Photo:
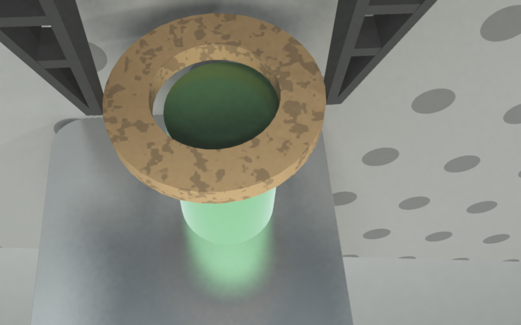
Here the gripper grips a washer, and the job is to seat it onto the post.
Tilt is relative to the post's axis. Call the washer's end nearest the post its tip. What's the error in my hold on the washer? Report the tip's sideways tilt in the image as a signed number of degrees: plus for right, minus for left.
2°

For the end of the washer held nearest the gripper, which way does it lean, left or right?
left

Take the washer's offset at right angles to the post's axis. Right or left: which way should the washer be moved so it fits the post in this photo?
right

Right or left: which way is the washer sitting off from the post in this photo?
left

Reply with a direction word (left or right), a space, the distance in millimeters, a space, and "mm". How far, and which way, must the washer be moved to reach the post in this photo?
right 1.7 mm
